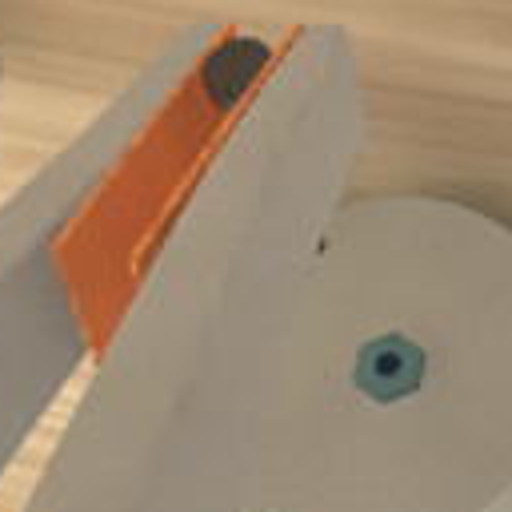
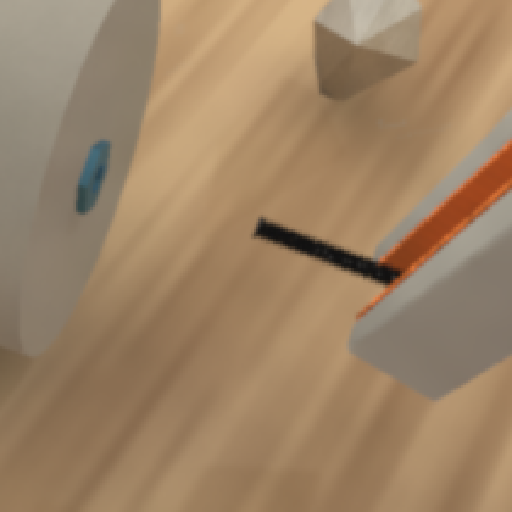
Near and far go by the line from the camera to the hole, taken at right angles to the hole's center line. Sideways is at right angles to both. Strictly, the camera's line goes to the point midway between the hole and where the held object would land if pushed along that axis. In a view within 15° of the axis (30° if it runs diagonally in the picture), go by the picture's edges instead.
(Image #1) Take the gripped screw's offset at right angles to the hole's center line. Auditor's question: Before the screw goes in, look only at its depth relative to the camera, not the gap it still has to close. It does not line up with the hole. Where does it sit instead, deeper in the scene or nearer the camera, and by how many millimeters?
Deeper in the scene, 5.2 mm
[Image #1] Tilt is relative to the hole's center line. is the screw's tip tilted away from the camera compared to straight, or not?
no
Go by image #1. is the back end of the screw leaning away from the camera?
yes
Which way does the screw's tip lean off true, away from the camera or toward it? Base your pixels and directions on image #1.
Toward
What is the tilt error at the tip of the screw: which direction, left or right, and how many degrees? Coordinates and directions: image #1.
Left, 3°
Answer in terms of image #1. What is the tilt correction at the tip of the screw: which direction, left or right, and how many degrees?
Right, 3°
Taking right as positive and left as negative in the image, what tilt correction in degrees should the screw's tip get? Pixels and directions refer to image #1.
3°
